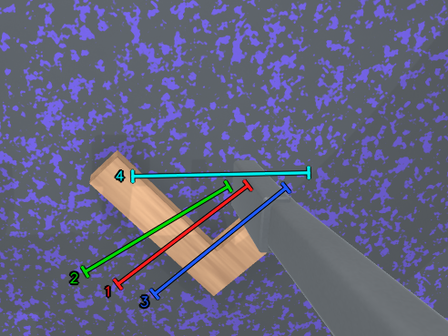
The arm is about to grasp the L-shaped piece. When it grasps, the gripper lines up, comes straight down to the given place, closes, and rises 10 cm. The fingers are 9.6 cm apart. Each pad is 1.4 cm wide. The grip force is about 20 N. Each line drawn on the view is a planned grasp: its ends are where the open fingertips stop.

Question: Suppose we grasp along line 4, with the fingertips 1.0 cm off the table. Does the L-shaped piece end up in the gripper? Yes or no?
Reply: No
